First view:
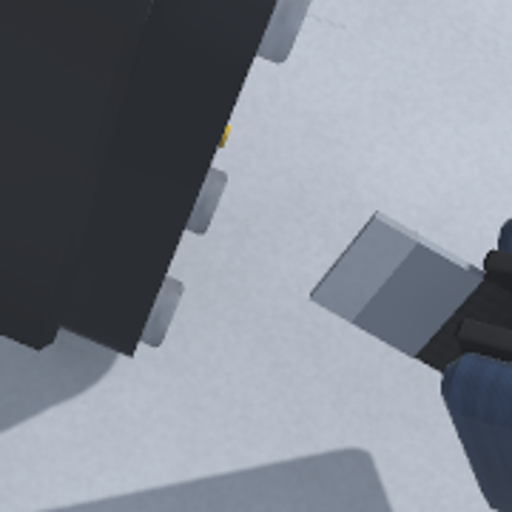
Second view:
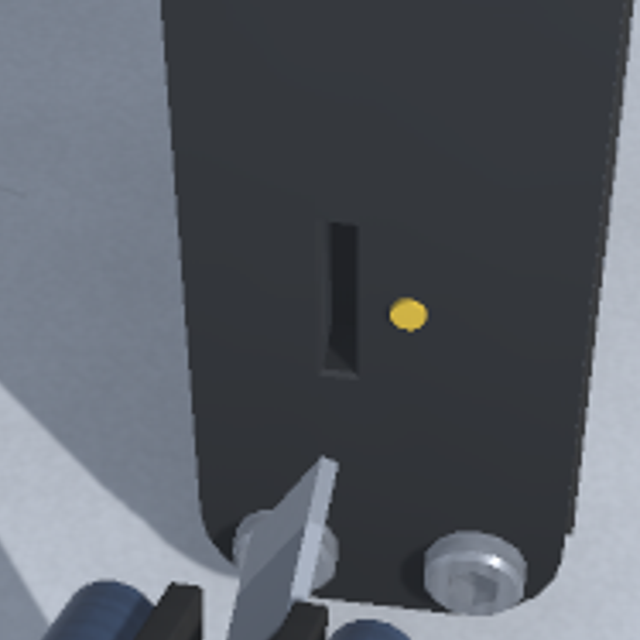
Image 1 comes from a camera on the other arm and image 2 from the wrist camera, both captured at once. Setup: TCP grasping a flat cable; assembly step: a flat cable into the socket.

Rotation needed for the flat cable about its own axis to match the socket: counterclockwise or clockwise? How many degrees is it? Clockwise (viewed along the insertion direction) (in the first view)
24° counterclockwise
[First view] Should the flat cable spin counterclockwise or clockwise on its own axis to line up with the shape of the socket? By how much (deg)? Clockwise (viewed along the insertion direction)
24° counterclockwise
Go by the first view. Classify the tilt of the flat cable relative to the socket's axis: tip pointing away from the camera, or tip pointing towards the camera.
Towards
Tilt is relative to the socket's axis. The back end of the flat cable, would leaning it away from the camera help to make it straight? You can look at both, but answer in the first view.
No
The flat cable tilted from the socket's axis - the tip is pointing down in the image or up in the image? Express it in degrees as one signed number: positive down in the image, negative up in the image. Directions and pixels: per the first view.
-7
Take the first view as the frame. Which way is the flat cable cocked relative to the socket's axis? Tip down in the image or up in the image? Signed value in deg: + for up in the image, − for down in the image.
7
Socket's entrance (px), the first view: (206, 175)
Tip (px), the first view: (342, 255)
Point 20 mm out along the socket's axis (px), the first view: (437, 271)
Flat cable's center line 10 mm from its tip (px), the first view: (448, 316)
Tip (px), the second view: (293, 499)
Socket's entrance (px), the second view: (337, 303)
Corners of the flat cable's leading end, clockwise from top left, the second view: (321, 456), (338, 463), (266, 540), (250, 534)
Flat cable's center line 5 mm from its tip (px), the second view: (275, 578)
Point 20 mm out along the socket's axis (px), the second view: (287, 577)
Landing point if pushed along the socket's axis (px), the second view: (324, 331)
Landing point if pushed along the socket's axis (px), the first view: (198, 195)
